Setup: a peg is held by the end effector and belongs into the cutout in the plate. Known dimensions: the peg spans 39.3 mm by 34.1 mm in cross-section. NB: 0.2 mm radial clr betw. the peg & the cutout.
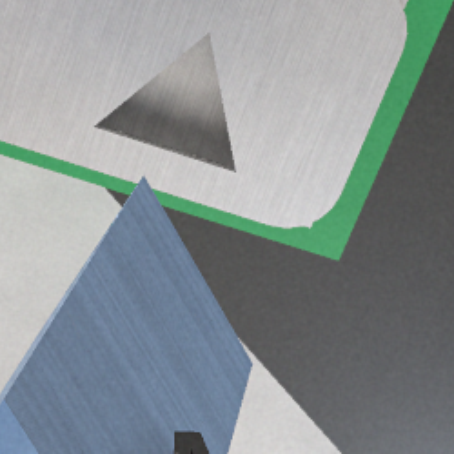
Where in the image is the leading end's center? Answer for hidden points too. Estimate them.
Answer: [144, 291]

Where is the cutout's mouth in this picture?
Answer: [179, 111]

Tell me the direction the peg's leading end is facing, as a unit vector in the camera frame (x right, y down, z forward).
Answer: [0.21, -0.30, 0.93]

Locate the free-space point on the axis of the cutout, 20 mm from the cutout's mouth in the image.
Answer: [178, 142]

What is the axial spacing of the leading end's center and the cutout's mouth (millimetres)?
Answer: 87.6 mm

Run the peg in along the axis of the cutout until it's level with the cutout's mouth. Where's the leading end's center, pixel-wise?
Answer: [162, 106]

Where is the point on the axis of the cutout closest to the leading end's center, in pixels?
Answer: [169, 298]

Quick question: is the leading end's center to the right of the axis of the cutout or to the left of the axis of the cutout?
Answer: Left

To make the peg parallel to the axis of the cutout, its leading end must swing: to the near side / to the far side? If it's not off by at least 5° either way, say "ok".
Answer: ok

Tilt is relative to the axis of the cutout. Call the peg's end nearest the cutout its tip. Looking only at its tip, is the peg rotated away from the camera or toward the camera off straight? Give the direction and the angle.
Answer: Toward the camera, 3°

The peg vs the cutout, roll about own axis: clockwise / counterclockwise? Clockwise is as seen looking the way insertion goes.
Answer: Counterclockwise

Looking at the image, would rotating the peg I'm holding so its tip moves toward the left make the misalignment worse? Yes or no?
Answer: No

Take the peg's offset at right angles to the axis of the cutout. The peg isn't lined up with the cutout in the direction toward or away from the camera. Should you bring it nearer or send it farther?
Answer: Farther
